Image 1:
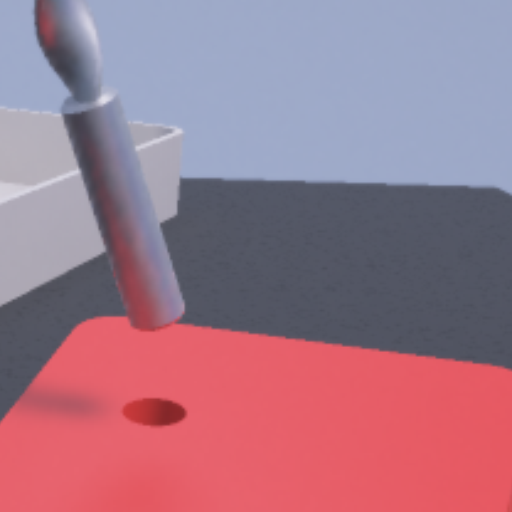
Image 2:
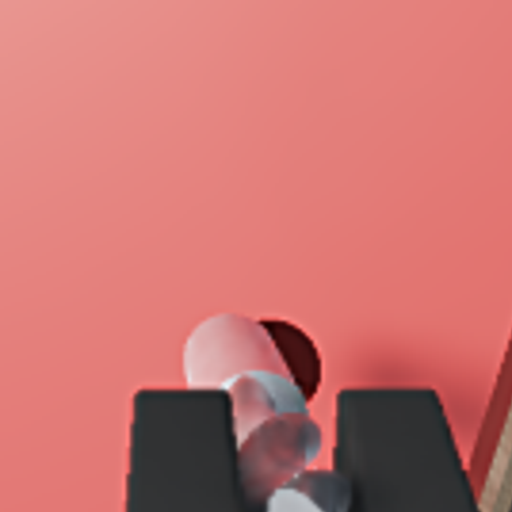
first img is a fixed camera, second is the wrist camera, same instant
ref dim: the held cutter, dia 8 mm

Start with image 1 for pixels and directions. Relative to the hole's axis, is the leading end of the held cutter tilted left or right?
Right
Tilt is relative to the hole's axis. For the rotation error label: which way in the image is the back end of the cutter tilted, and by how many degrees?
Left, 18°
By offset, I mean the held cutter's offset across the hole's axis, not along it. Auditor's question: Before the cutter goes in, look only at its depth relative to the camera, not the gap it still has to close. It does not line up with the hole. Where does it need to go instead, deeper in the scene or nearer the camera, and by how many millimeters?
Deeper in the scene, 3.4 mm
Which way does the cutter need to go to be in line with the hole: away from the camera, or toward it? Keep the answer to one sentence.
It needs to go away from the camera.
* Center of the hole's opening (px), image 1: [154, 412]
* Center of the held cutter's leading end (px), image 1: [158, 320]
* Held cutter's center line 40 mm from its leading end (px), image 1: [72, 50]
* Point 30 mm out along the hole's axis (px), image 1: [162, 214]
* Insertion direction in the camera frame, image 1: [0.00, 0.91, 0.42]
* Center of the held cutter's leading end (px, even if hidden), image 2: [229, 358]
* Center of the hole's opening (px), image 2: [272, 368]
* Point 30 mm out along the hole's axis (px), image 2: [184, 426]
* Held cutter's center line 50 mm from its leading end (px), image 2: [275, 467]
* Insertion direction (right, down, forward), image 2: [0.31, -0.16, 0.94]
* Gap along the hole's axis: 15.7 mm
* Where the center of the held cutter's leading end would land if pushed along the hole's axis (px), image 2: [272, 331]
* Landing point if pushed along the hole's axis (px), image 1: [154, 422]
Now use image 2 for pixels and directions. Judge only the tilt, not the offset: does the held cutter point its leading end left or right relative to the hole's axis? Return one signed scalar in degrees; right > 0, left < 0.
-18
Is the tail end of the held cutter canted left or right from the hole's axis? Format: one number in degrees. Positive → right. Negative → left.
18
